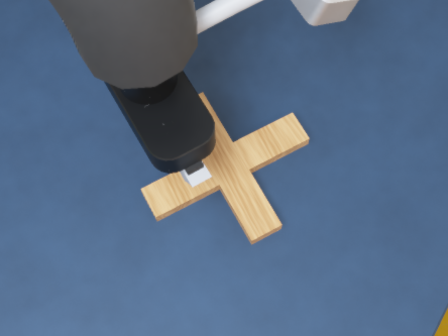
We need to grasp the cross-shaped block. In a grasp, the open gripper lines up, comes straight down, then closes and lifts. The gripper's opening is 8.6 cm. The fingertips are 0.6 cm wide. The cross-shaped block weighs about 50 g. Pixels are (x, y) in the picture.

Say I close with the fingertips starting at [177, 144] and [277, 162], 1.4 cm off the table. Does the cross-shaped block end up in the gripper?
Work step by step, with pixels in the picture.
Way in: clear.
Between the pads: nothing. They close 0.2 cm short of it.
Answer: No
